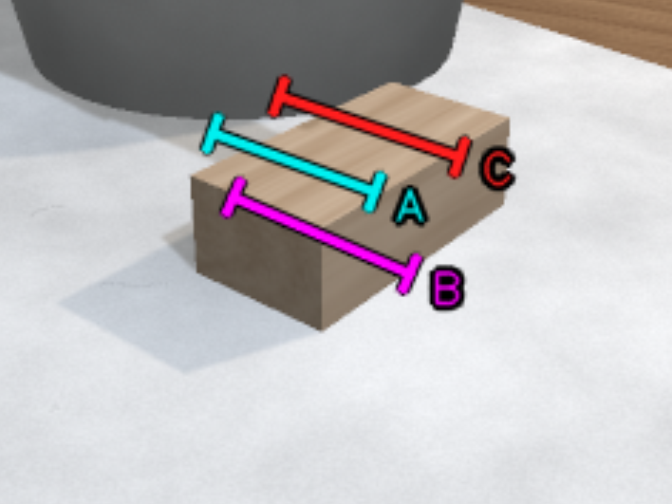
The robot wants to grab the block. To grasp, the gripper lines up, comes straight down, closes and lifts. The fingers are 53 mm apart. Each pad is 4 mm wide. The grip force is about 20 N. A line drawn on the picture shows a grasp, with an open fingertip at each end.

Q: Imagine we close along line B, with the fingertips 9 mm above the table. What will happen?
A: It's held firmly, and lifts cleanly.
